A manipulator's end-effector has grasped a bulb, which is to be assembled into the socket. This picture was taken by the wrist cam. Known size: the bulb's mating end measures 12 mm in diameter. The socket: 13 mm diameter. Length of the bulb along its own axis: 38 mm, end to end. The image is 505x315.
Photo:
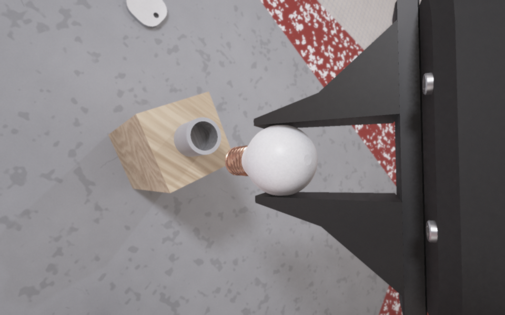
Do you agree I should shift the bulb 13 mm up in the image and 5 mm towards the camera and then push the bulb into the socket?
No. Tilt the bulb's rear end 3° up in the image and 2° towards the camera, pivoting on its leading end. Then make that move, and push it straight in.
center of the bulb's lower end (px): (236, 161)
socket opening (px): (204, 135)
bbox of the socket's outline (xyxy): [190, 121, 217, 150]
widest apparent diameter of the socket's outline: 30 px
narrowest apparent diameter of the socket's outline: 27 px
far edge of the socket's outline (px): (217, 134)
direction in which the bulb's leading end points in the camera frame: [-0.61, 0.02, 0.80]
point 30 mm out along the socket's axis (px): (241, 125)
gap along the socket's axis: 15 mm
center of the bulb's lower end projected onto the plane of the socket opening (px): (218, 162)
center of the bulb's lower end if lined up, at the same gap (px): (221, 131)
